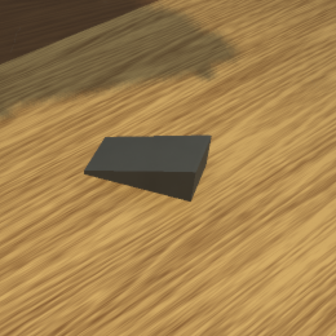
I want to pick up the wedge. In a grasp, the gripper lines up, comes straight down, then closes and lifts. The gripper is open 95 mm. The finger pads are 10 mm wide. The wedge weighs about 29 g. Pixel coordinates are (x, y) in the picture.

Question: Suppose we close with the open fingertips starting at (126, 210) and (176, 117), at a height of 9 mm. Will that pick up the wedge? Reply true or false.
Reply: true
